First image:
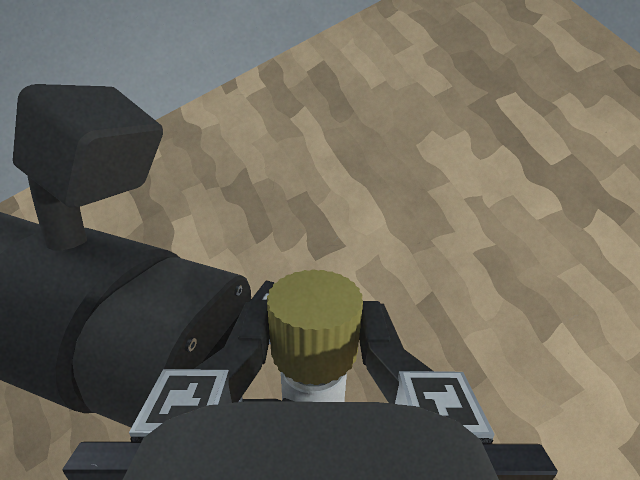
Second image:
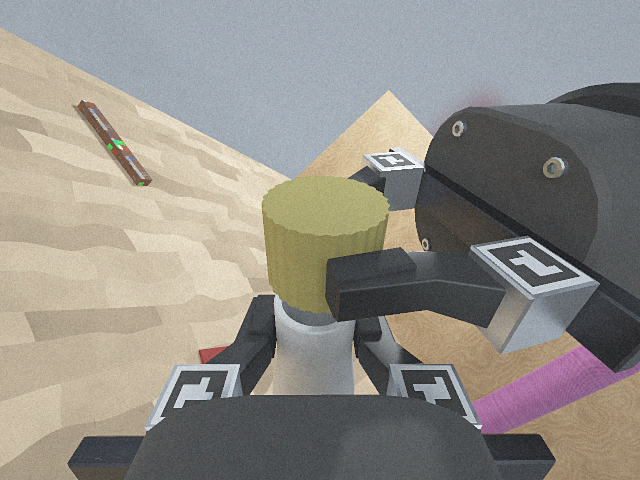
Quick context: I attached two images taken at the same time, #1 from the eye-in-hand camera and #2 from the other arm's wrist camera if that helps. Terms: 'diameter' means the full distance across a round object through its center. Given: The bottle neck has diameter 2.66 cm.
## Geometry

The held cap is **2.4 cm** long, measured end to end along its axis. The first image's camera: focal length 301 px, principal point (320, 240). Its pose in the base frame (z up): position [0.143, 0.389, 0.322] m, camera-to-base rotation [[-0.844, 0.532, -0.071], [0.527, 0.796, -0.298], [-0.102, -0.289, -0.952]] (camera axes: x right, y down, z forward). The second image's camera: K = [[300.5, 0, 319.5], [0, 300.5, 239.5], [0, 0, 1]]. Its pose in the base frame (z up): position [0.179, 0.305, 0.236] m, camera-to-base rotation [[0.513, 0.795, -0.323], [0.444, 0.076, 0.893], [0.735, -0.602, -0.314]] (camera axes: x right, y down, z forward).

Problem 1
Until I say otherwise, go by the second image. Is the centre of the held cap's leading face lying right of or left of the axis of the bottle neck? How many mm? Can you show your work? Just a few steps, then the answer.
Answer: Leading end at (322, 272), bottle neck at (315, 298)
Gap along the axis ≈ 10.4 mm
Pushed straight on, it lands at (321, 297)
Its miss has a component of 5.7 px right
Scale that way ≈ 3.14 px/mm
Offset = 5.7 / 3.14 = 1.8 mm
Answer: 1.8 mm right
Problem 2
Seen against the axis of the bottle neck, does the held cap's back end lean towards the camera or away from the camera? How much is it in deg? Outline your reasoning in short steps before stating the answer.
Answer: If it were straight, the held cap would be seen about 49° from end-on
It's seen about 49° from end-on
Its back end leans 49 - 49 = 0°
Answer: 0 deg
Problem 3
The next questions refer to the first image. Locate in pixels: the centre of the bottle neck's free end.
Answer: (313, 362)
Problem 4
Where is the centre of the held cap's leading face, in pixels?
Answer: (314, 346)
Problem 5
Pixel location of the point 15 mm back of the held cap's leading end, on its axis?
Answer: (314, 316)
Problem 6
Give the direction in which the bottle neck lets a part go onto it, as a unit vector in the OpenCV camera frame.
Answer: [-0.02, 0.89, 0.46]
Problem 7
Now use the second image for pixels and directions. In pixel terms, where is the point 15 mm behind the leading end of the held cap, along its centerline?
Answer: (324, 230)
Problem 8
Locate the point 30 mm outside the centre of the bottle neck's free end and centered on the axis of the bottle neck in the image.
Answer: (318, 217)
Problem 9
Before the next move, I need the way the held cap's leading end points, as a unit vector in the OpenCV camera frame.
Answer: [-0.03, 0.82, 0.57]
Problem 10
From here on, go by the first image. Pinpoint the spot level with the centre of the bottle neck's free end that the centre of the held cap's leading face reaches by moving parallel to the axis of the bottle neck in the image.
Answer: (314, 366)
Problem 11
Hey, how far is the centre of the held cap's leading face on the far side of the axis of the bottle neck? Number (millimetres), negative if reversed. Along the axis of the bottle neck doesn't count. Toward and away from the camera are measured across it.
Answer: -2.0
